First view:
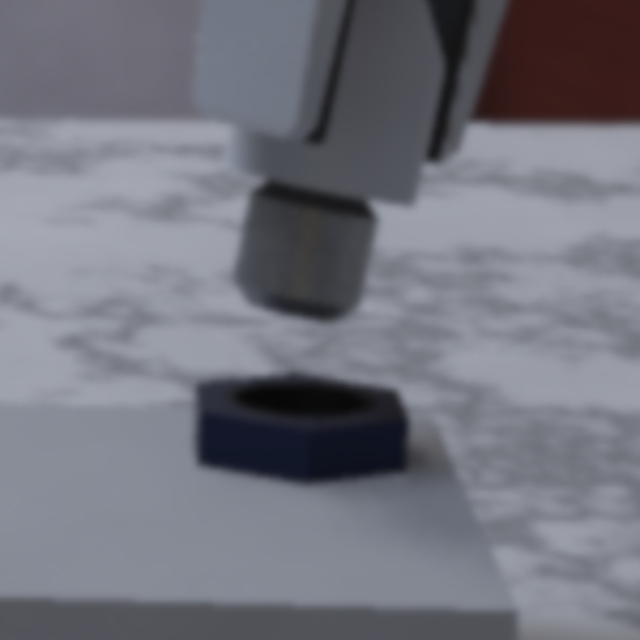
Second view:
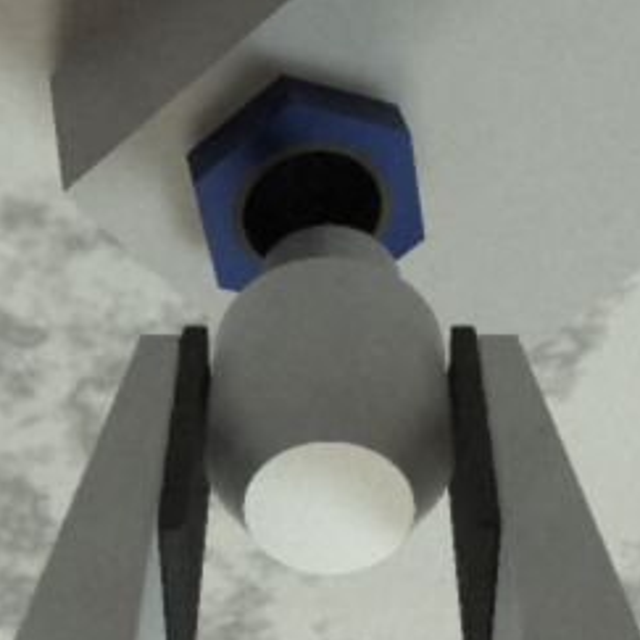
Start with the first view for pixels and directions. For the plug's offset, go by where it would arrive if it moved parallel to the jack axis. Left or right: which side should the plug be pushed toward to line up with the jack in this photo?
right
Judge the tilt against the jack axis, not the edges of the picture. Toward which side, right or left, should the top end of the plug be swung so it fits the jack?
left
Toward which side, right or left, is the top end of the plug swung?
right
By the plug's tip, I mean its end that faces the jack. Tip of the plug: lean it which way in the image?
Right
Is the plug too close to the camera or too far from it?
Too far
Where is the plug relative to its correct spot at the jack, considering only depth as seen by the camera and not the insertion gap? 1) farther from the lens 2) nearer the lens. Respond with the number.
1
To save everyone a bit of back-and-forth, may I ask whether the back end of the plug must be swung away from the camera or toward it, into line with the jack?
Toward
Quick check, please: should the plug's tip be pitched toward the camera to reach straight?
No
